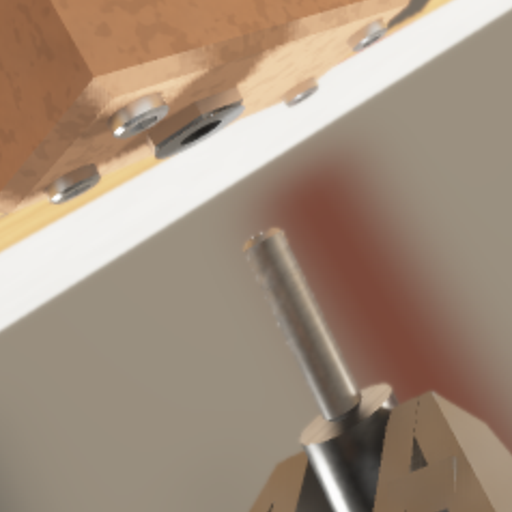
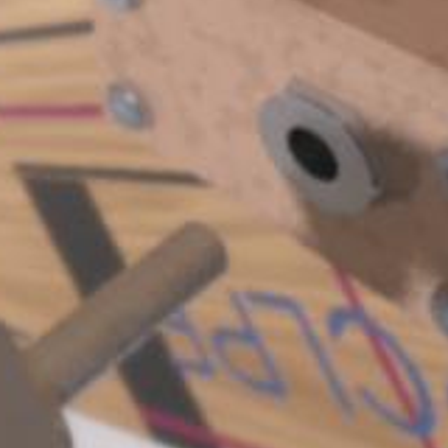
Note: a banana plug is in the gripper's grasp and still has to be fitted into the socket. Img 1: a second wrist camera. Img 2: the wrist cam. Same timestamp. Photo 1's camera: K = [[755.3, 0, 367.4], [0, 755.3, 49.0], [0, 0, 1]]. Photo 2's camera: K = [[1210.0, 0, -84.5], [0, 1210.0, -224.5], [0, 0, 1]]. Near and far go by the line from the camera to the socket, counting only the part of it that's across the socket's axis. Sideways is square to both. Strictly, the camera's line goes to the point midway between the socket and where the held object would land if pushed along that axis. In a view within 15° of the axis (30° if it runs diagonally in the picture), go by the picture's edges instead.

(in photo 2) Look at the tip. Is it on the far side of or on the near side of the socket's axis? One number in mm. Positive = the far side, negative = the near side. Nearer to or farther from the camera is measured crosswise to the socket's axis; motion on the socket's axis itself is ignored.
0
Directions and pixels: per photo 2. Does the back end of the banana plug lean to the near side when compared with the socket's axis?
Yes
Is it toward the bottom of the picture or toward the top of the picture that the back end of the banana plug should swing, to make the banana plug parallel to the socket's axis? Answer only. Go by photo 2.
Down
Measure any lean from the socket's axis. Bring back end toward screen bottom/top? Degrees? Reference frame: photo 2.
Toward screen bottom, 1.8°
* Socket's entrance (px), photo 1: (200, 132)
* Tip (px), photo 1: (259, 234)
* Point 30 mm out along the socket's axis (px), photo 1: (365, 413)
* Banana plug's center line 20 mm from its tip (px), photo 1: (355, 433)
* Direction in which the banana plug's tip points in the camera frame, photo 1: [-0.46, -0.88, 0.12]
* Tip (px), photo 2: (210, 243)
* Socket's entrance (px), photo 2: (312, 153)
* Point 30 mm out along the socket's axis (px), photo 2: (6, 422)
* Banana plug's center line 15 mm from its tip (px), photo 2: (52, 370)
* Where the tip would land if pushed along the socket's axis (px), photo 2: (313, 153)
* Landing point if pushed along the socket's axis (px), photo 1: (200, 132)
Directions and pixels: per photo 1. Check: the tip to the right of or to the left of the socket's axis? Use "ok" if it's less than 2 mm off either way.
ok
